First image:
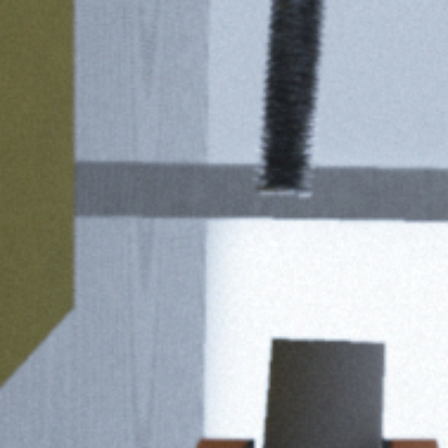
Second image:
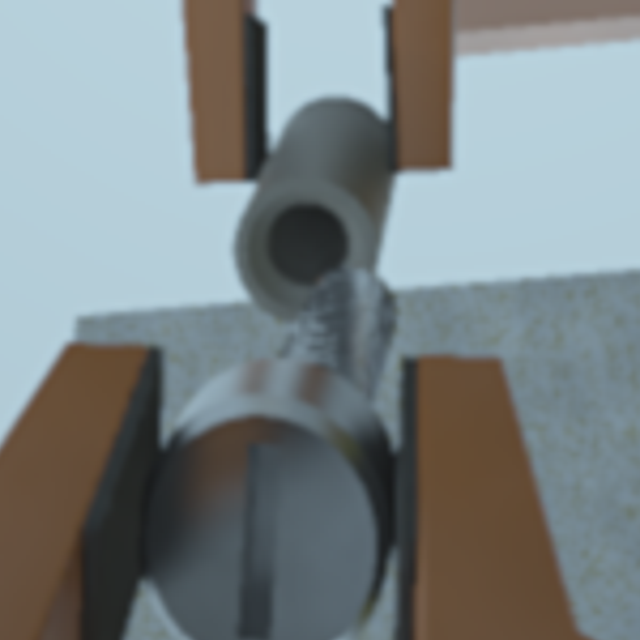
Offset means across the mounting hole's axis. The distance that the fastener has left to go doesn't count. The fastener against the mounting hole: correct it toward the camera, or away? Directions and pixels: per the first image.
away

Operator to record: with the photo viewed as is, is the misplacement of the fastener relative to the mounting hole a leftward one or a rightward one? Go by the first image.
Leftward

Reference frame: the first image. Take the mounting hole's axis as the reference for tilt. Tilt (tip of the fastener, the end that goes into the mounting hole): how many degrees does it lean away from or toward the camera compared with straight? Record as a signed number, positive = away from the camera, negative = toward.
8°
